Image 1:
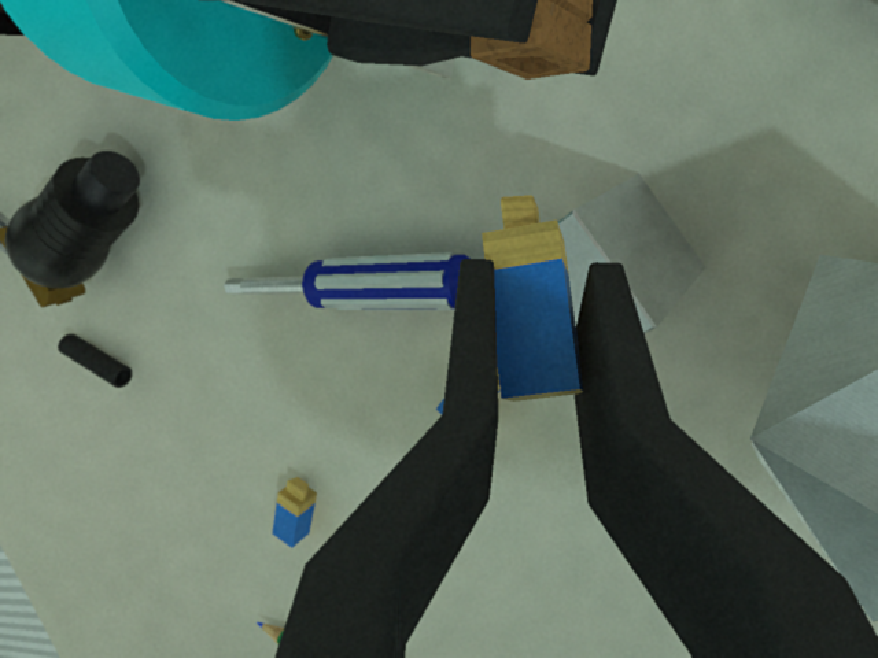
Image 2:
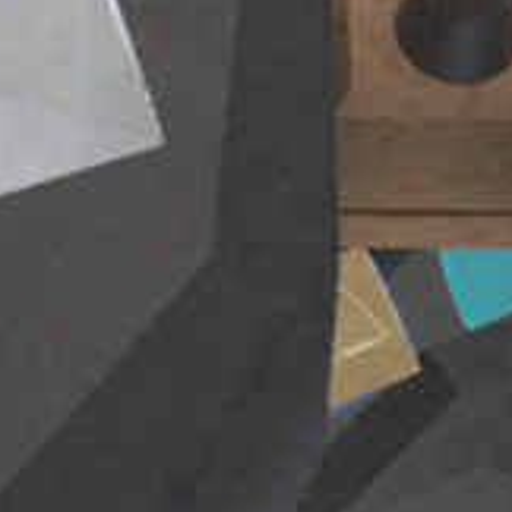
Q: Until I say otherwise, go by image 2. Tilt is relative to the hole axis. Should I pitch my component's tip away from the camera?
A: Yes.
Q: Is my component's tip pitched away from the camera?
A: No.
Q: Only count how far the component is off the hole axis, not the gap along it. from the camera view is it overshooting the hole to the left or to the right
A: to the left
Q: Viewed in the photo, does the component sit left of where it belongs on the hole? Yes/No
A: Yes
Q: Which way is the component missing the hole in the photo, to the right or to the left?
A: It's missing it to the left.
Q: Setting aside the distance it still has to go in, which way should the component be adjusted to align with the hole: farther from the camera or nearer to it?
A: Farther
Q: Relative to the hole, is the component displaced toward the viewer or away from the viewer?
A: Toward the viewer
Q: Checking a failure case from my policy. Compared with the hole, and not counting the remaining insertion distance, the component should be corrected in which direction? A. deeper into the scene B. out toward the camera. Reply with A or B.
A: A
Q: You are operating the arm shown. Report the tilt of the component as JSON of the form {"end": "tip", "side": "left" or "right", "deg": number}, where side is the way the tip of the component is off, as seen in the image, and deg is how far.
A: {"end": "tip", "side": "left", "deg": 5}
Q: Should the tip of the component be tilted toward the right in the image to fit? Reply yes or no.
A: yes
